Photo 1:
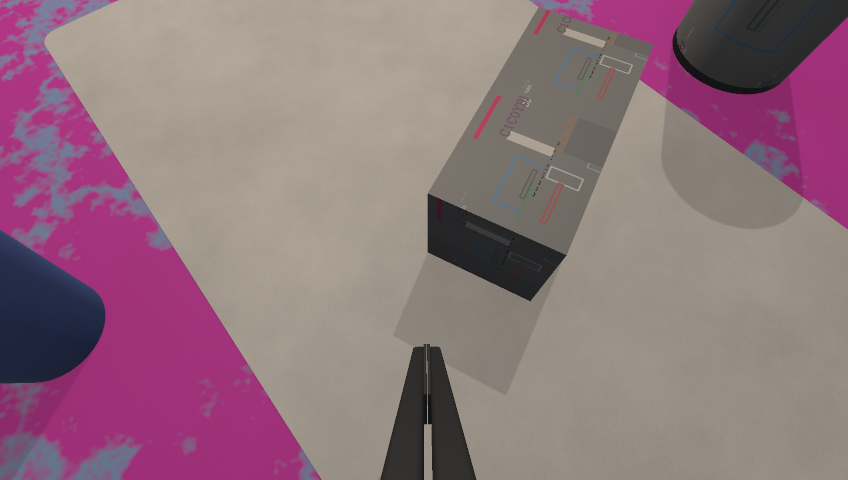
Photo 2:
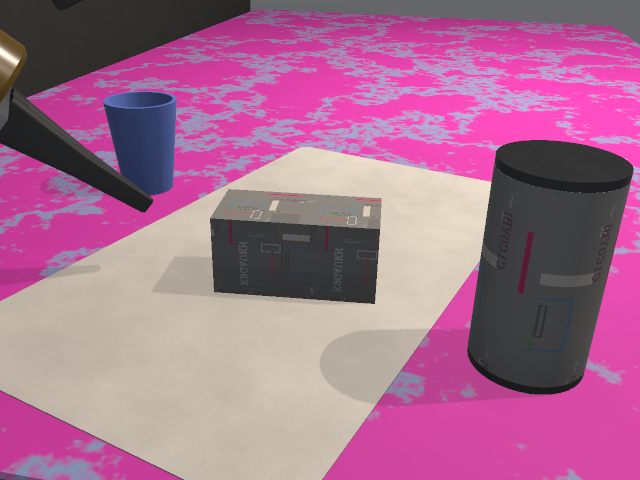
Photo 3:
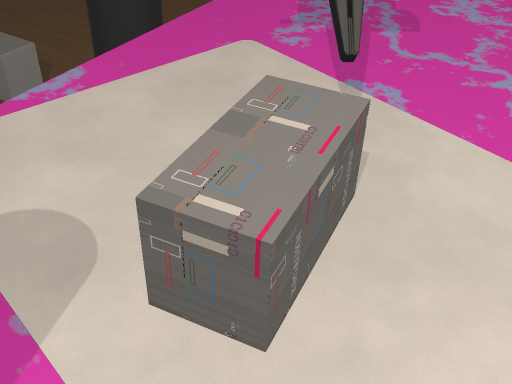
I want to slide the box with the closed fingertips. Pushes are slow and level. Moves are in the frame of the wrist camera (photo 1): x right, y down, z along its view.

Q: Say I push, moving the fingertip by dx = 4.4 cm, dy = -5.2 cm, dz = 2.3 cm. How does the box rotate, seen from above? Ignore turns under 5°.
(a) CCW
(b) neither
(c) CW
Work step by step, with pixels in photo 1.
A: The push goes from (426, 357) to (545, 200).
In photo 1, it goes mostly up.
The center of mass is at (534, 154). Projected to the push's height, it's at (547, 121).
The push's line passes right of the center of mass.
Pushing up, right of the center of mass, turns it counterclockwise.
Answer: a
